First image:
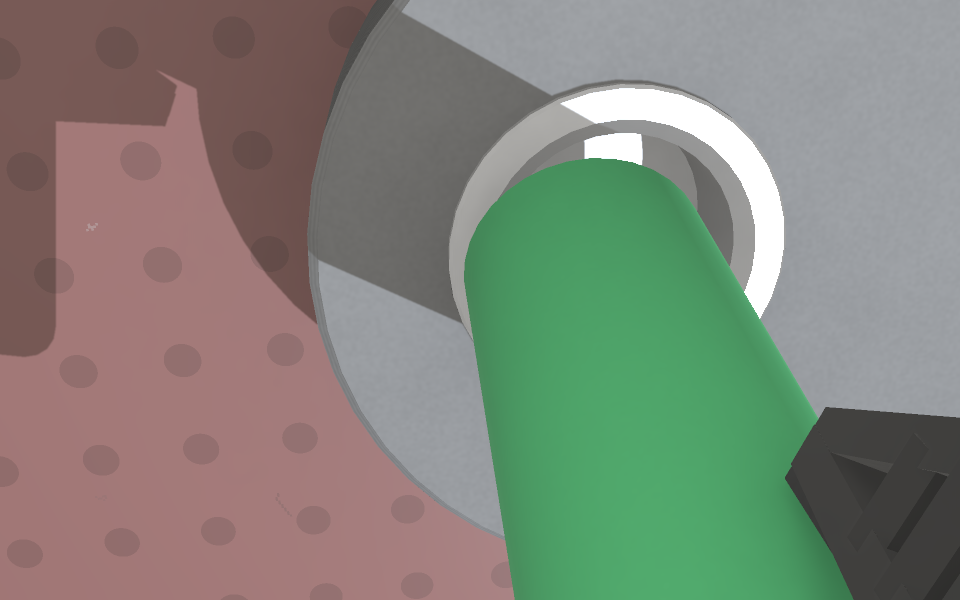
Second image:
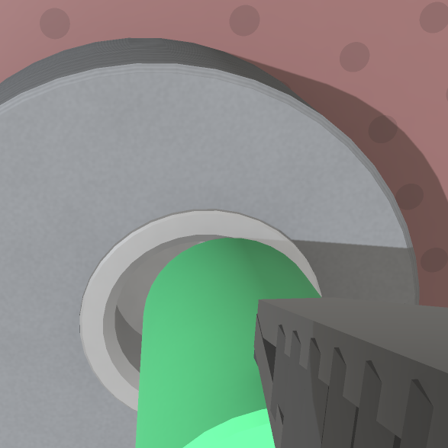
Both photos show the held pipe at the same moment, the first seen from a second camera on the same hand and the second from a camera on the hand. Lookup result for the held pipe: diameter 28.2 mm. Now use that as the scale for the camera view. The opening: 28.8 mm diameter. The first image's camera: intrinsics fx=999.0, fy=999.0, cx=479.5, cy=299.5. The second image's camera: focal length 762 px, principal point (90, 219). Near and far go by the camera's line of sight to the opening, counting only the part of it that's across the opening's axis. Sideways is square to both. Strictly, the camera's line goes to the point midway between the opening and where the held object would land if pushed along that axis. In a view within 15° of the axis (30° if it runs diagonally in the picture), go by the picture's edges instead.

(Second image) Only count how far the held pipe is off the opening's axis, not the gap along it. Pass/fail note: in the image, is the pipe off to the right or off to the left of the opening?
Off to the right

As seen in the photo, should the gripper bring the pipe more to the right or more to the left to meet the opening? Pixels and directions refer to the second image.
It should bring it more to the left.

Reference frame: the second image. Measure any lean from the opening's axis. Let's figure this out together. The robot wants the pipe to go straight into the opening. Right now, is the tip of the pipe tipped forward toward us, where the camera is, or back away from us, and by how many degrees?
Back away from us, 11.3 degrees.

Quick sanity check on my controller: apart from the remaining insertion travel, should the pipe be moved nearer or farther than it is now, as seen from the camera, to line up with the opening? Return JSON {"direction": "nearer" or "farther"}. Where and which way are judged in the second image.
{"direction": "farther"}

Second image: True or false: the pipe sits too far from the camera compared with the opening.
False
